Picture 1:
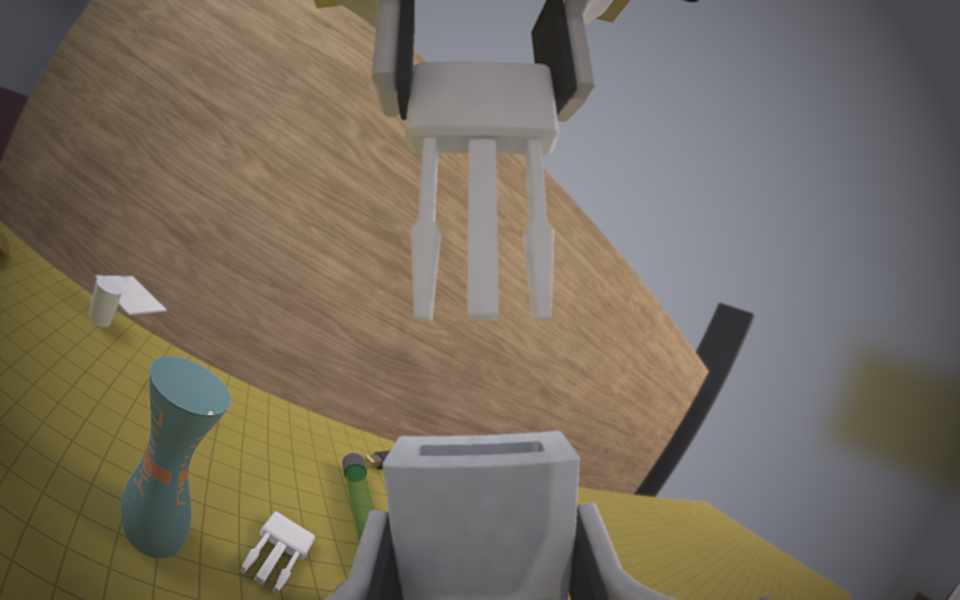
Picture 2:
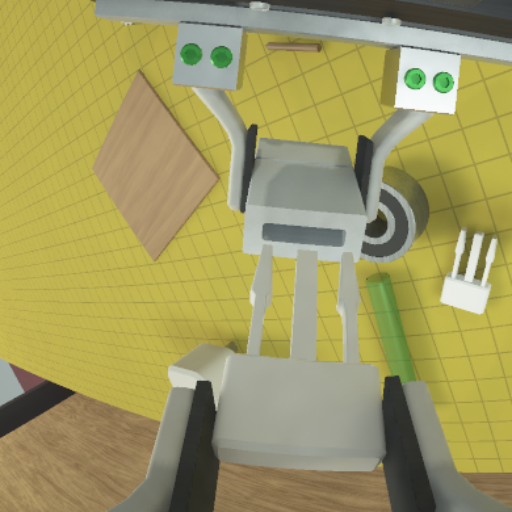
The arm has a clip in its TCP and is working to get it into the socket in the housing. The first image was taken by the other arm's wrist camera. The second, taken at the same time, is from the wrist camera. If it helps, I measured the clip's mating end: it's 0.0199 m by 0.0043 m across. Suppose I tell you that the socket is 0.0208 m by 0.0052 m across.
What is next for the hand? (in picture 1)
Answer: Swing the clip's rear end 8° nearer to the camera, pivoting on its tip. Move the clip 0.9 mm to the left and 8.5 mm further from the camera. Then slide it straight in.
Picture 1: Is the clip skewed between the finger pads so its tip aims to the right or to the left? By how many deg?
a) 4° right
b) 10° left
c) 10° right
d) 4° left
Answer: d
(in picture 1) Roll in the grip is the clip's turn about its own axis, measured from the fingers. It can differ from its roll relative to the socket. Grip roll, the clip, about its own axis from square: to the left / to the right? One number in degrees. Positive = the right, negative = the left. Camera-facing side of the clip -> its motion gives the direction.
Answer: -6
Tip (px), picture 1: [482, 319]
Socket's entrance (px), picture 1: [480, 449]
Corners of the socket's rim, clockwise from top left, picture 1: [420, 444], [540, 440], [546, 451], [415, 455]
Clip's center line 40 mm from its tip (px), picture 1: [481, 87]
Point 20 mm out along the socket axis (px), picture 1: [476, 329]
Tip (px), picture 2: [306, 256]
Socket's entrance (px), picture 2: [304, 235]
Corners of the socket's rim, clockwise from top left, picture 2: [262, 222], [347, 229], [343, 247], [261, 240]
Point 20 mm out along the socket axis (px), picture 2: [305, 284]
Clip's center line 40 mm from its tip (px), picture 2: [299, 437]
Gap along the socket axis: 21.7 mm
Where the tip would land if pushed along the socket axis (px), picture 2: [304, 205]
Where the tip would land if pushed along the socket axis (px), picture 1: [487, 470]
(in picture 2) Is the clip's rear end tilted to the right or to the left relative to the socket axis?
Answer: Left
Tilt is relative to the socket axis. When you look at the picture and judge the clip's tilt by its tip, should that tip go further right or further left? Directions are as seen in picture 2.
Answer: The tip should go further left.
